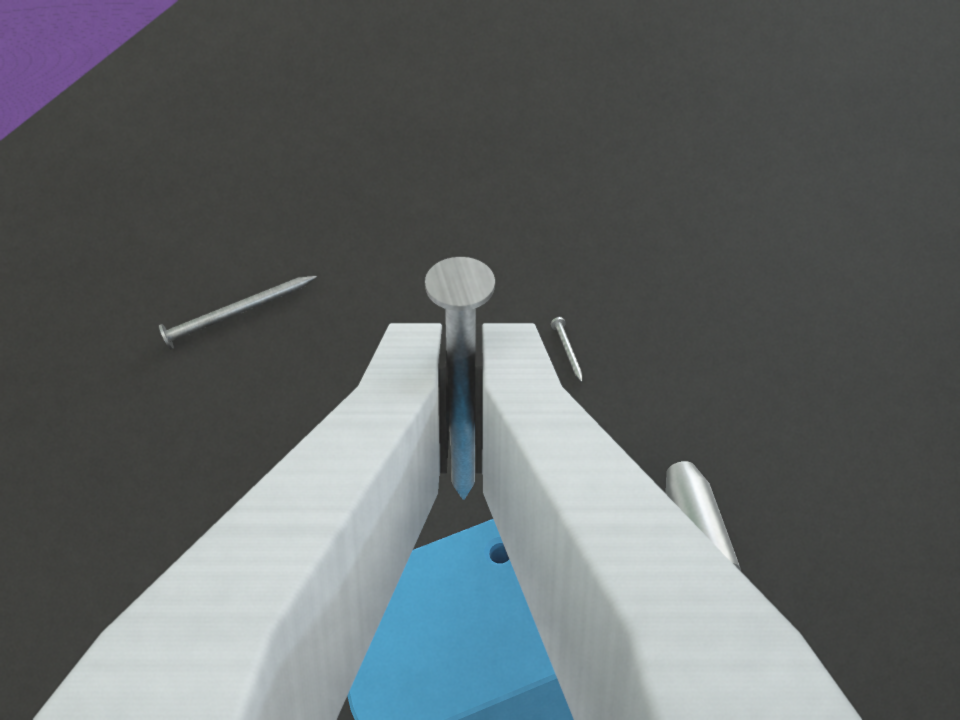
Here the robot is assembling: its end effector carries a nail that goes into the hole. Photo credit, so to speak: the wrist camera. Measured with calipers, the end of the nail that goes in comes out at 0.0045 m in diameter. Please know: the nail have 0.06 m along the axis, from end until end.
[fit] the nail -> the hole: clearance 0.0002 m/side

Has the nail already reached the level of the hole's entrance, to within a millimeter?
no
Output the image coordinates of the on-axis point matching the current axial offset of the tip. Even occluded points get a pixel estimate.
(487, 501)
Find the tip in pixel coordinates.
(463, 498)
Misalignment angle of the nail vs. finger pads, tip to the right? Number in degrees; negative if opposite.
0.0
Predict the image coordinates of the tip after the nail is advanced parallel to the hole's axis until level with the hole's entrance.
(477, 547)
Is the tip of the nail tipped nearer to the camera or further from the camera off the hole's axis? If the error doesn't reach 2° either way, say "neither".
further
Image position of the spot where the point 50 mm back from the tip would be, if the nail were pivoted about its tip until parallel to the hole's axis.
(411, 318)
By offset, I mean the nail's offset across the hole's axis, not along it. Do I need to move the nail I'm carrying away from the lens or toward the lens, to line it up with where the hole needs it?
I need to move it toward the lens.
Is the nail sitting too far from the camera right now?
Yes
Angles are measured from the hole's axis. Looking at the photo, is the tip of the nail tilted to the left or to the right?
To the left.
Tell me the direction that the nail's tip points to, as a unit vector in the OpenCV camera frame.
[0.00, 0.64, 0.76]
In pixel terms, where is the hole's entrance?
(500, 550)
